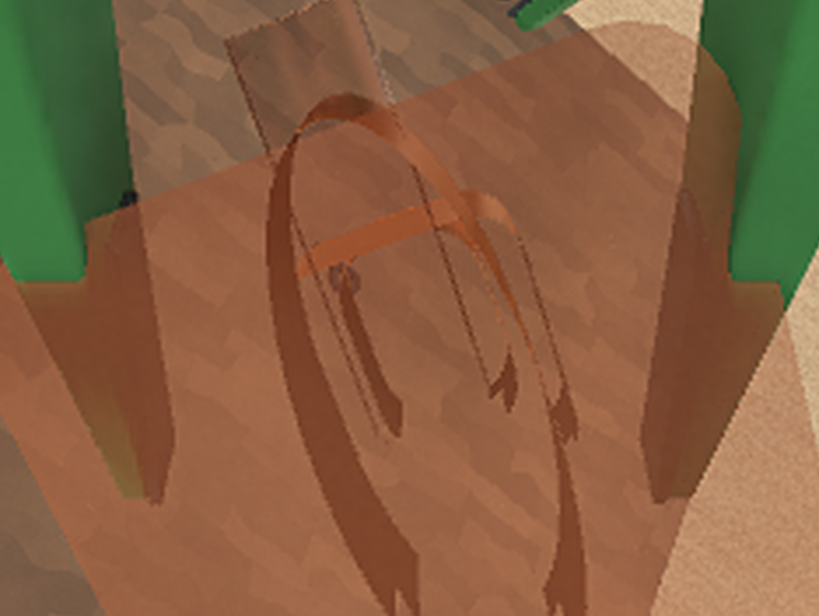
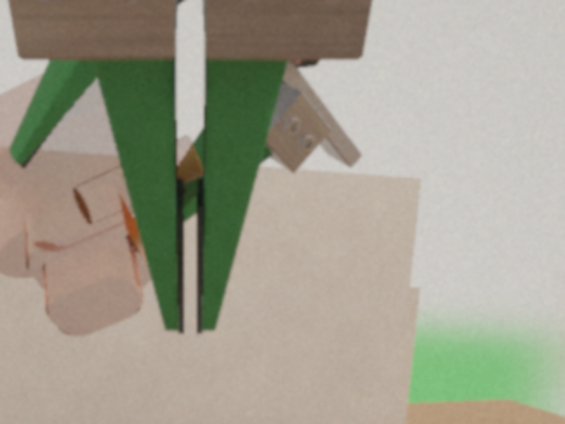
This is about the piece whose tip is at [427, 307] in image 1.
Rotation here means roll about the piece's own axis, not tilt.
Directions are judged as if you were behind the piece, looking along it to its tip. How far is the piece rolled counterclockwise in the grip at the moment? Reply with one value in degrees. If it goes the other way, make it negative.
20
